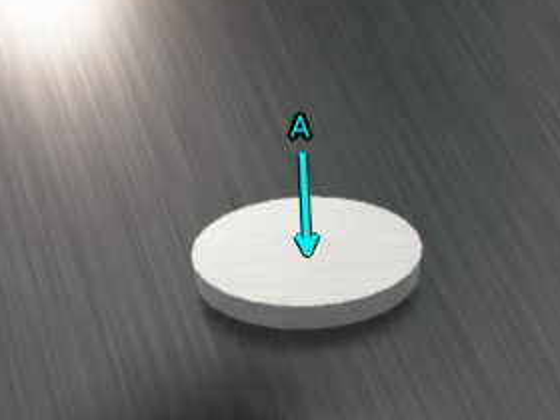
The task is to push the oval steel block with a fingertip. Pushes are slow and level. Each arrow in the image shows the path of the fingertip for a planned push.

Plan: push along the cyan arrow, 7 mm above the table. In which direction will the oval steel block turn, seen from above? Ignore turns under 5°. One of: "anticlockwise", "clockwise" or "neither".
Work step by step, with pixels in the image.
The push goes from [302, 154] to [307, 252].
In the image, it goes mostly down.
The center of mass is at [307, 262].
The push's line passes through the center of mass.
Pushing down, through the center of mass, slides it with almost no turn.
Answer: neither
